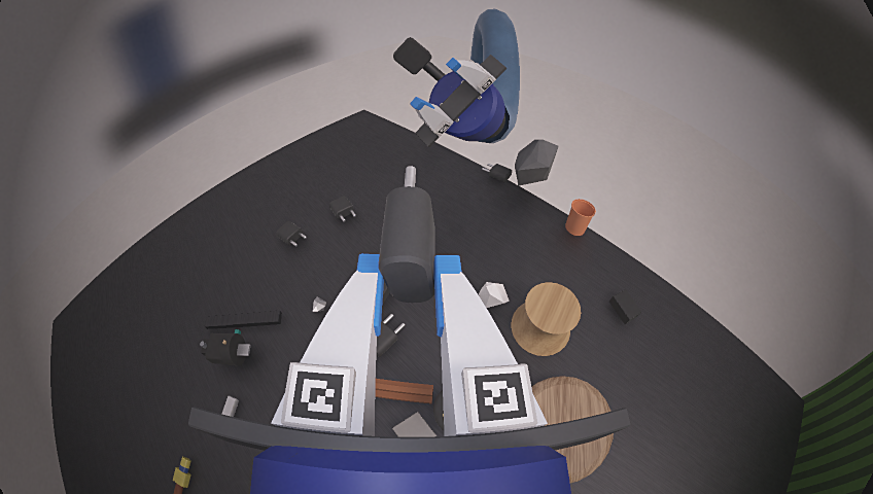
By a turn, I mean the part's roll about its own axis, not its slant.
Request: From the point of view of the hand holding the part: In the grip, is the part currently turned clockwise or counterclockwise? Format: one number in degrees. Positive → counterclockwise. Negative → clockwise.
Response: 9
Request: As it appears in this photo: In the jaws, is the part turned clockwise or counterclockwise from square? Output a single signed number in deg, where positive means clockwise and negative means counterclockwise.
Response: -9
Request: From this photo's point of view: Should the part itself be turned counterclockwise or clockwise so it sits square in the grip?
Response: Clockwise
